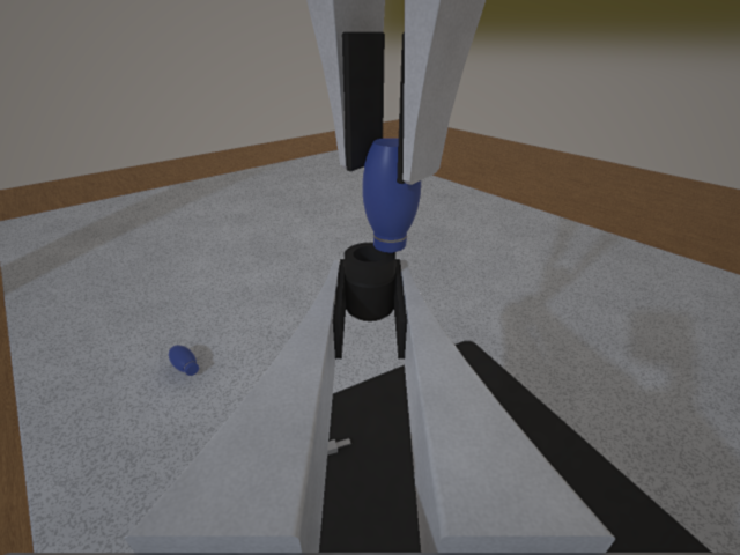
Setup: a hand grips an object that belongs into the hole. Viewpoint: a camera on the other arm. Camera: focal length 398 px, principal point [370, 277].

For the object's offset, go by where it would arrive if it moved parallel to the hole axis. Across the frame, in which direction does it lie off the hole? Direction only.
right
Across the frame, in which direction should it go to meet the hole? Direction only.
left
